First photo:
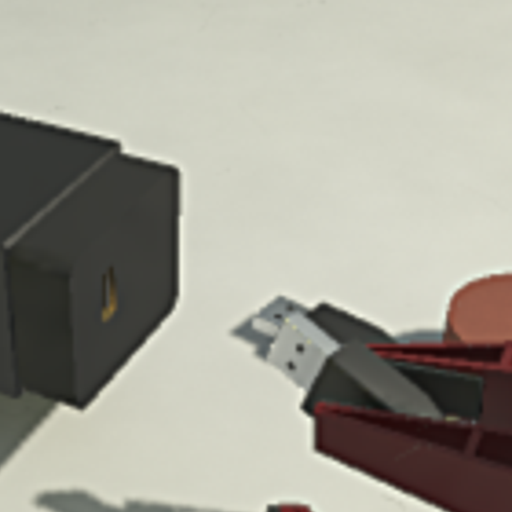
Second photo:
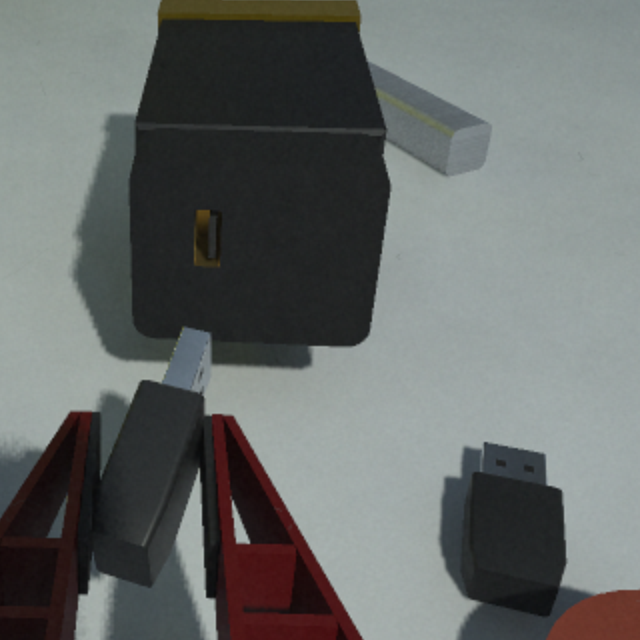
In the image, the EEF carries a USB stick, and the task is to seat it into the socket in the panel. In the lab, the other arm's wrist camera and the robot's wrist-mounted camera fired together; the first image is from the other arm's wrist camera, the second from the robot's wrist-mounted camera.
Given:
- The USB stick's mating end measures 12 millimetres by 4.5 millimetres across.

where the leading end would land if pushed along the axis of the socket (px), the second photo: [208, 224]

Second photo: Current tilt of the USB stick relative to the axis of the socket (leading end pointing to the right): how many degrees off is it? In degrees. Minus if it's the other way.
13
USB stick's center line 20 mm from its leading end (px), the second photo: [157, 459]
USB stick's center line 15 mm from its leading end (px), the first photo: [337, 382]
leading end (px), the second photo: [197, 351]

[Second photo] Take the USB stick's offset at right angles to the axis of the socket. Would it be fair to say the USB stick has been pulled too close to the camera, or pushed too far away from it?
pulled

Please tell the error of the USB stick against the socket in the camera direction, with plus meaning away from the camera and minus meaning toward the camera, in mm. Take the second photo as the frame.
-3.2 mm

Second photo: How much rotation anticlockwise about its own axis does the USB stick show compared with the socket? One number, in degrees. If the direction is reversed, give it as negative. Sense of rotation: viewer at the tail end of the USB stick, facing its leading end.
-2
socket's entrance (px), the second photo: [207, 239]

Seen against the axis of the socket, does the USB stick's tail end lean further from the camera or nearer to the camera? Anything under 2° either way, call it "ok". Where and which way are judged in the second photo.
further

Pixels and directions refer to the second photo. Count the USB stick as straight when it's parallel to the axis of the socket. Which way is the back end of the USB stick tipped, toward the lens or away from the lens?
Away from the lens
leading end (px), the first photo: [281, 334]
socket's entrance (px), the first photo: [108, 293]
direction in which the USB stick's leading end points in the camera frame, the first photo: [-0.67, -0.63, 0.40]
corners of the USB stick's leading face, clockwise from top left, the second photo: [183, 325], [211, 332], [211, 376], [184, 369]
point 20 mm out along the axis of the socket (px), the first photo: [190, 319]
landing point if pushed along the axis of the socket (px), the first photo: [108, 281]
